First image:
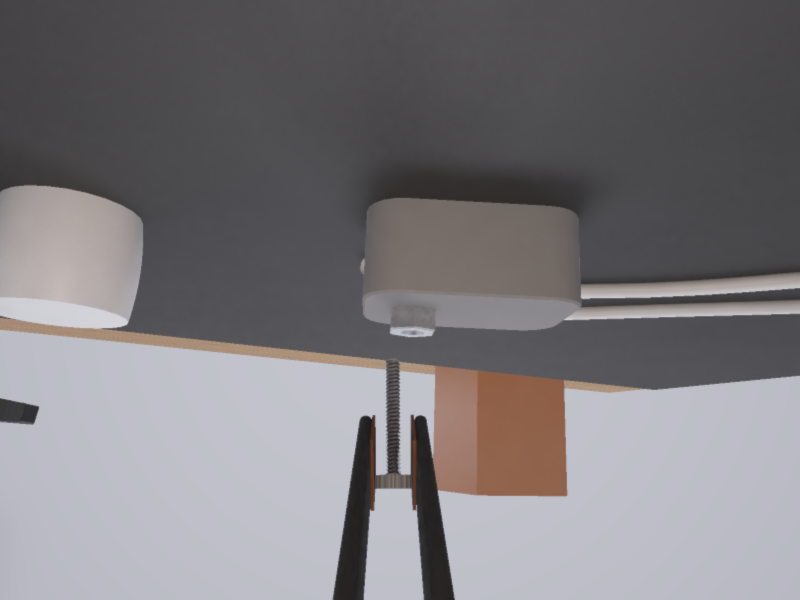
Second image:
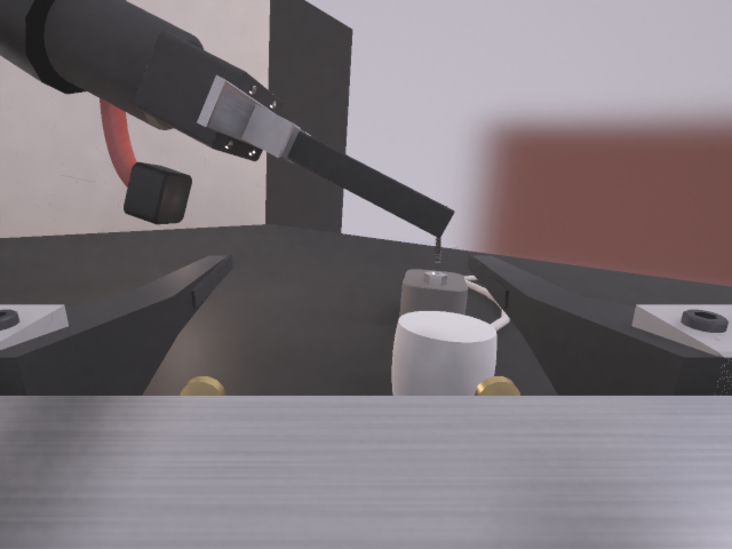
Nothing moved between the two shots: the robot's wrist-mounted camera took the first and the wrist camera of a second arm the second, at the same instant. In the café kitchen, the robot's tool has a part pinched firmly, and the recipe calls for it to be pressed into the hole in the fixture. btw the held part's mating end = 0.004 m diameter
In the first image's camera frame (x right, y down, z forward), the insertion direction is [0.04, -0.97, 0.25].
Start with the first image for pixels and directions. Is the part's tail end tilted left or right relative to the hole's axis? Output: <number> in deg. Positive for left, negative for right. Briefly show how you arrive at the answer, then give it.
Leading end at (392, 360)
30 mm back along its center line: (393, 477)
If it were straight, that would be at (388, 477)
The difference has a component of 5.2 px right
At about 3.97 px/mm, that's 5.2 / 3.97 = 1.3 mm
Its tail end leans asin(1.3 / 30) = 2° that way, so its leading end points left
So: -2

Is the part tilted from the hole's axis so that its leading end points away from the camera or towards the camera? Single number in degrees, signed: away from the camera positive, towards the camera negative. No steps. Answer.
4

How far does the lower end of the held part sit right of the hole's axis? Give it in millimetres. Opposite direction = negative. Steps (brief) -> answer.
Leading end at (392, 360), hole at (412, 332)
Gap along the axis ≈ 7.6 mm
Pushed straight in, it lands at (394, 332)
Its miss has a component of 18.1 px left
Scale that way ≈ 3.73 px/mm
Offset = 18.1 / 3.73 = 4.9 mm
So: -4.9
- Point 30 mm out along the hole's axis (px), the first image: (408, 447)
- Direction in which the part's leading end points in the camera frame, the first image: [-0.01, -0.95, 0.31]
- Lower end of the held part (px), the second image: (437, 262)
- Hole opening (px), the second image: (435, 273)
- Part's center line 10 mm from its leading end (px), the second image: (438, 245)
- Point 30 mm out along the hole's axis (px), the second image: (441, 223)
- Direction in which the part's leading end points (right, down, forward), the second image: [0.00, 0.99, 0.14]
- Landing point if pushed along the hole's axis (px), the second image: (436, 275)

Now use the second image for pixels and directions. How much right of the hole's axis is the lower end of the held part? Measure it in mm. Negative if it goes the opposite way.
0.4
